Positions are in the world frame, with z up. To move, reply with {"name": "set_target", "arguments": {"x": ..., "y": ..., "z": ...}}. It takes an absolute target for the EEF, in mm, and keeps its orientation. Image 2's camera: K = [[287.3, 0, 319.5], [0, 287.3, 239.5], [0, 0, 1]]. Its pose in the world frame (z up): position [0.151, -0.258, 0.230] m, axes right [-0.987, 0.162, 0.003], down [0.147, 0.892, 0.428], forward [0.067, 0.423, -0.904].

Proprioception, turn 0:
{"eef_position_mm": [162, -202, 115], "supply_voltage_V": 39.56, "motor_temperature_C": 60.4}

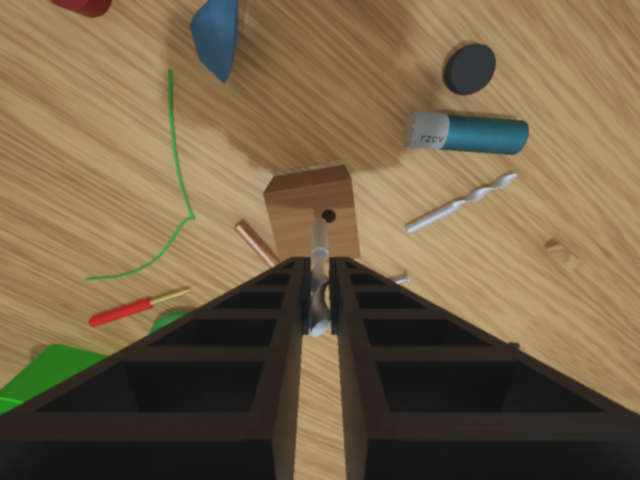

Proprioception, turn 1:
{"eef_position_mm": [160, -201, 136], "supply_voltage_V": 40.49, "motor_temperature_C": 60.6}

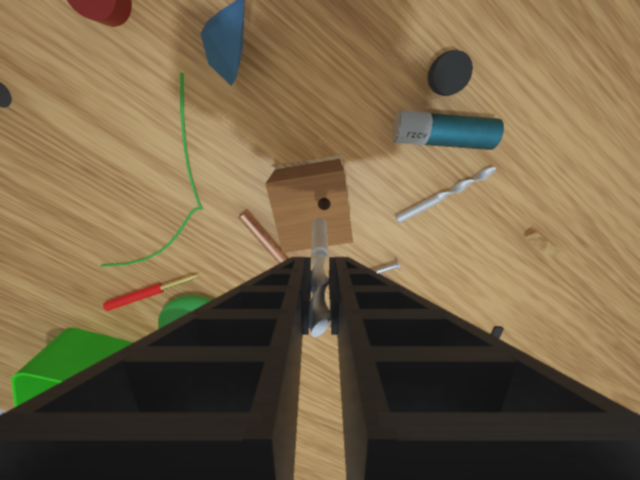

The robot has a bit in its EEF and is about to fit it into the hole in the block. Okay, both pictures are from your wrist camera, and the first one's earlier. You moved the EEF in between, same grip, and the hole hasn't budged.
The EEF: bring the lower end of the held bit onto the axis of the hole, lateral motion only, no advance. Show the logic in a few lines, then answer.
Now at [160, -201, 136]
Move by [-3, 0, 0]
x: 160 - 3 = 157
y: -201 + 0 = -201
z: 136 + 0 = 136
Answer: {"name": "set_target", "arguments": {"x": 157, "y": -201, "z": 136}}
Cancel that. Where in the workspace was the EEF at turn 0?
[162, -202, 115]
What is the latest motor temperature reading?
60.6 C
